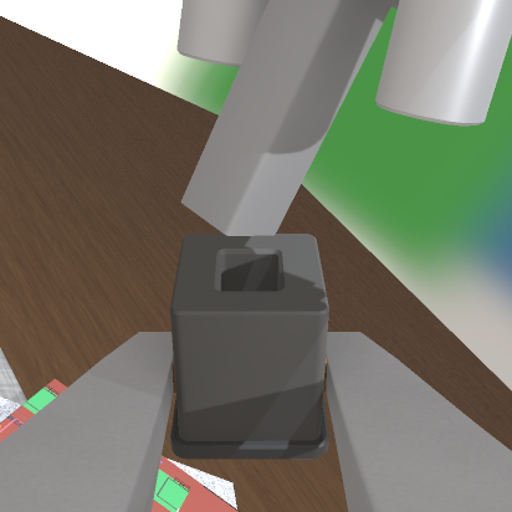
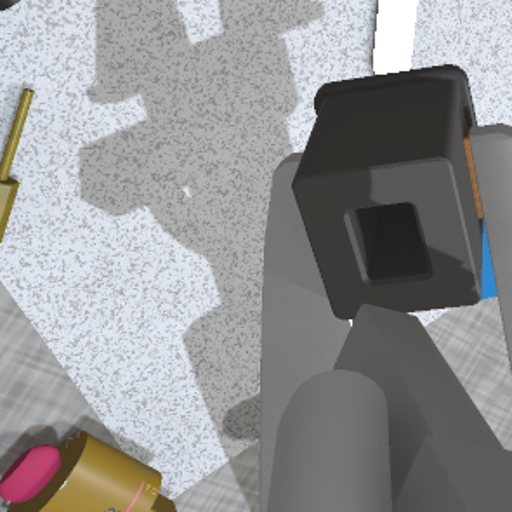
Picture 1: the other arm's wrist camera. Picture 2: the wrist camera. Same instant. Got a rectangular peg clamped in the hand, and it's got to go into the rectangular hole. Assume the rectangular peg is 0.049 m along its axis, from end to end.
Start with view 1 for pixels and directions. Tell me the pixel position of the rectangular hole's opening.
[249, 268]
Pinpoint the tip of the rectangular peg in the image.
[229, 218]
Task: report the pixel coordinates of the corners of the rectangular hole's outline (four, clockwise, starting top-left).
[221, 250], [278, 250], [281, 289], [218, 289]
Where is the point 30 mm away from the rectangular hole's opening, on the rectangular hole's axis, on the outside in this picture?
[249, 77]
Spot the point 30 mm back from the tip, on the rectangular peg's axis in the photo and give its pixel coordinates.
[329, 9]
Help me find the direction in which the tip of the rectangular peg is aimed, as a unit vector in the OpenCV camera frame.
[-0.43, 0.81, 0.40]
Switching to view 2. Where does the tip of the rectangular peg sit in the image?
[373, 350]
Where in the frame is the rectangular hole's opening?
[389, 244]
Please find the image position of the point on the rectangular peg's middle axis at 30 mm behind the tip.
[448, 492]
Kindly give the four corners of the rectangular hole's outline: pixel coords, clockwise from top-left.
[346, 212], [411, 204], [429, 275], [367, 283]
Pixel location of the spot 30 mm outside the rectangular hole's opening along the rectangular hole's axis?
[361, 400]
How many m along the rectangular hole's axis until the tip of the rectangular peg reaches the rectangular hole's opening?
0.0126 m
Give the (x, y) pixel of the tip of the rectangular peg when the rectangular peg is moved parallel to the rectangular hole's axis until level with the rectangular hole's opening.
[383, 291]
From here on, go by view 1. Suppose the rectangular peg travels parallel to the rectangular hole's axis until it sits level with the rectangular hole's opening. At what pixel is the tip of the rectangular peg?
[231, 295]
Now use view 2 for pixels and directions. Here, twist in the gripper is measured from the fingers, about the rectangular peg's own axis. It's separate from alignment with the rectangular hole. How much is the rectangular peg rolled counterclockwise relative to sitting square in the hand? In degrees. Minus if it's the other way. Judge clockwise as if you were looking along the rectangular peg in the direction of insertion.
2
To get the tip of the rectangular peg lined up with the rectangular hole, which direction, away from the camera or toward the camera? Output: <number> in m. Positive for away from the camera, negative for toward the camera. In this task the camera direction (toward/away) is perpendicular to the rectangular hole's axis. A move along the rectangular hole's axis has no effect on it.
-0.0090
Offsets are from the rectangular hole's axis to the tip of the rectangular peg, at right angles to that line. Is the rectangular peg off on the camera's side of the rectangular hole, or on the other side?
the other side
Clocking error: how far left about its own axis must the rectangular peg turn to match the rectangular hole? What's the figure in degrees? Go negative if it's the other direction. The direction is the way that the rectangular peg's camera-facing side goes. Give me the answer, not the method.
38
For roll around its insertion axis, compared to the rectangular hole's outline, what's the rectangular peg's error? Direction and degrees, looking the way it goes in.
Clockwise 38°
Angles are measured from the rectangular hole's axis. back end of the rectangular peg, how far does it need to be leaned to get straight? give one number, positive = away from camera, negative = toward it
+16°
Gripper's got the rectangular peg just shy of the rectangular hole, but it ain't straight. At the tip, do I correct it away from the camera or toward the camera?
Toward
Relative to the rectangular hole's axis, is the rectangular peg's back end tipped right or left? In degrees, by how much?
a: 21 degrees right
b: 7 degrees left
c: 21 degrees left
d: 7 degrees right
a
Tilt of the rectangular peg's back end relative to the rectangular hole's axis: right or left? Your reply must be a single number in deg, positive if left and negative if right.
-21
